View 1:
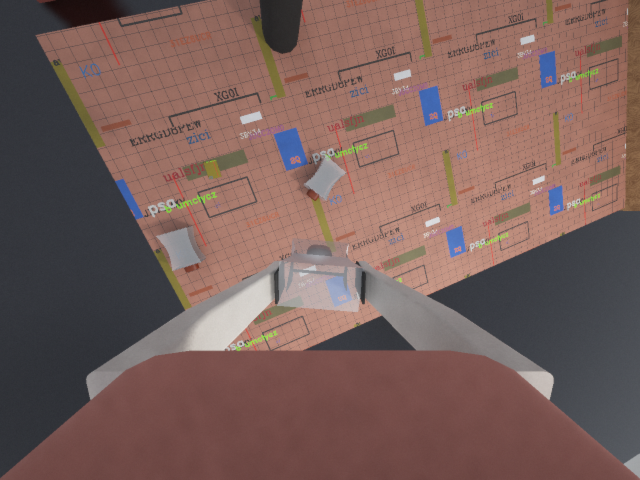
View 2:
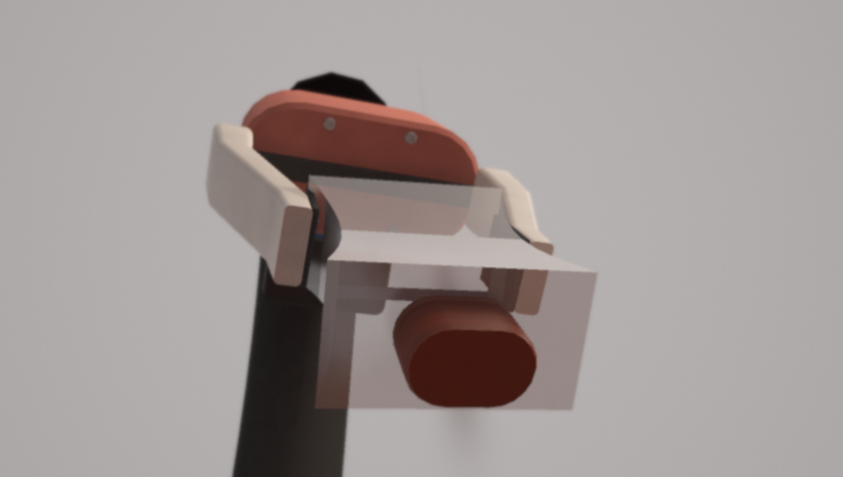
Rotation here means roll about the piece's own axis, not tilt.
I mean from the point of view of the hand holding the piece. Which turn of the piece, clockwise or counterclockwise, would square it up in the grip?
Counterclockwise
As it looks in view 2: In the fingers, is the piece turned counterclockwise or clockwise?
Counterclockwise
